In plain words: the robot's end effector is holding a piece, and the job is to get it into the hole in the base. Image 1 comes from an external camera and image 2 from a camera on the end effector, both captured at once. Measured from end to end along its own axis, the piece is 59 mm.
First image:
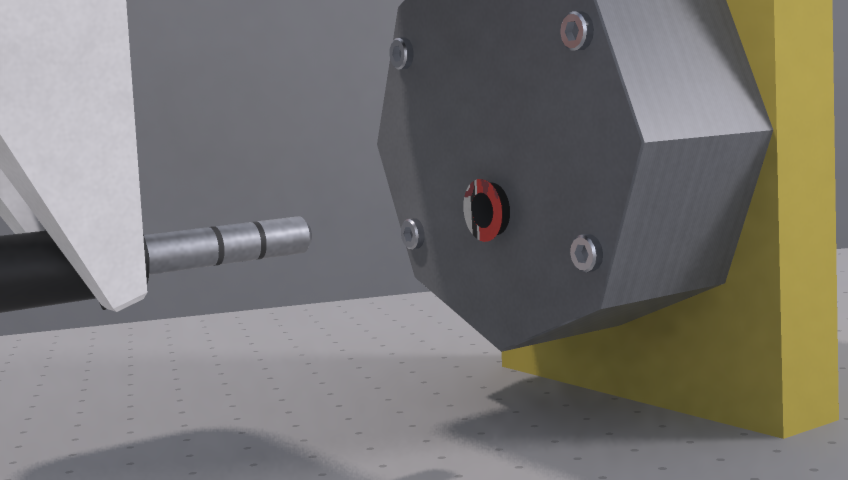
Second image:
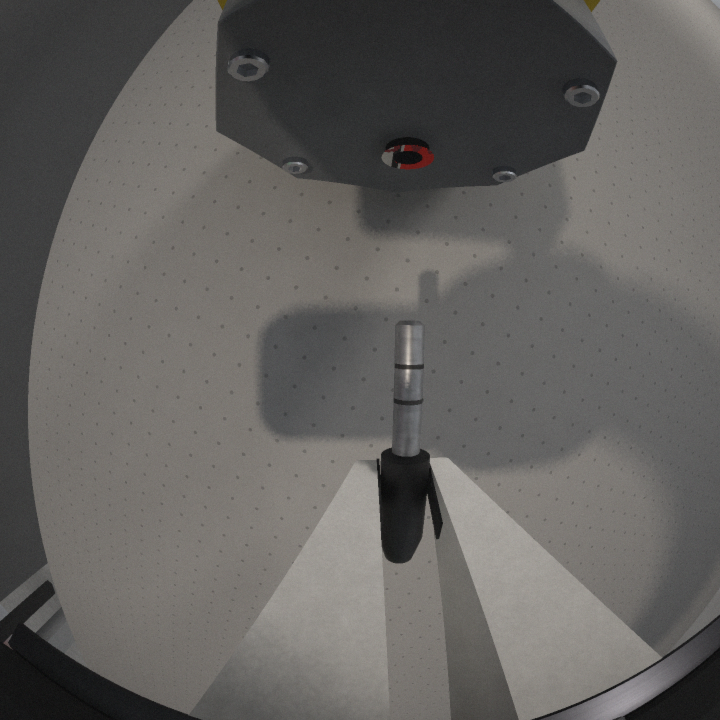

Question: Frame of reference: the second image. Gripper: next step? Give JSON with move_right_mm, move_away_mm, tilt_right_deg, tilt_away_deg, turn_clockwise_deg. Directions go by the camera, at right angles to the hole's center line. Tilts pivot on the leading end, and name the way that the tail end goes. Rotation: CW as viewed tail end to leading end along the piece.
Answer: {"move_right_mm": 0.1, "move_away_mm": -0.1, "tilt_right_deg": 0, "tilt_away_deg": 0, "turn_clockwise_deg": 0}
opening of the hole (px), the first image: [482, 210]
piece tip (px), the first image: [305, 234]
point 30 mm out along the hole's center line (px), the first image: [346, 228]
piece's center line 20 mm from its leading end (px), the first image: [196, 248]
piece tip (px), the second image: [410, 320]
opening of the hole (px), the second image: [407, 157]
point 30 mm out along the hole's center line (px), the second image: [410, 283]
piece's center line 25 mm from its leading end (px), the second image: [406, 434]
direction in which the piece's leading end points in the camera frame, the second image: [0.01, -0.99, -0.11]
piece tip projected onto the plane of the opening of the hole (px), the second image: [407, 157]
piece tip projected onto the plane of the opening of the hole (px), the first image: [482, 210]
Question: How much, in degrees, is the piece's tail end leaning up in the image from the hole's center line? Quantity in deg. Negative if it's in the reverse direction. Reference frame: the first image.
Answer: 0
